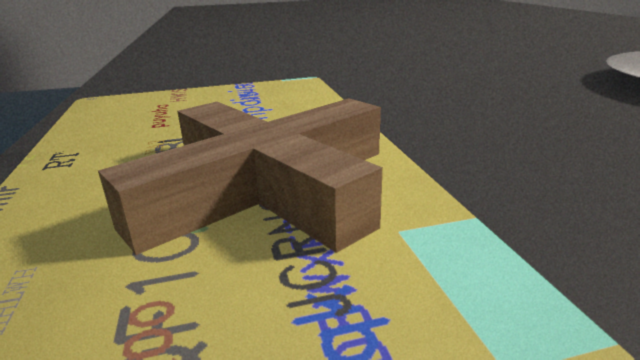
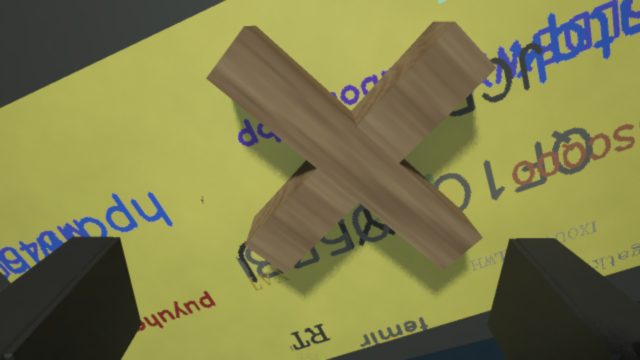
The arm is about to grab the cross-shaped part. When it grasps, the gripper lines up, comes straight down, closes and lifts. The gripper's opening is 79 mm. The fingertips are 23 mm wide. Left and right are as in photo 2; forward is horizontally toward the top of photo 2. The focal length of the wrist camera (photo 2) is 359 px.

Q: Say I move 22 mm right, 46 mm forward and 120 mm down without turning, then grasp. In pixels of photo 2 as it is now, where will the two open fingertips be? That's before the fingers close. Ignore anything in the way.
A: (279, 34) and (446, 36)

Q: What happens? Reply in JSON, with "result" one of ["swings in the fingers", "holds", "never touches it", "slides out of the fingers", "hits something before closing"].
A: {"result": "hits something before closing"}

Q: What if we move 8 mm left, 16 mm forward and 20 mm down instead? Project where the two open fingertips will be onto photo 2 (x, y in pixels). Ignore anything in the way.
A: (126, 178) and (441, 180)

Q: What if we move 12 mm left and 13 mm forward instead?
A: (60, 232) and (451, 234)

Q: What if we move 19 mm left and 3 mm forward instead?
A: (38, 272) and (409, 274)

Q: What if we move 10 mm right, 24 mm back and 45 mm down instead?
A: (233, 252) and (454, 253)
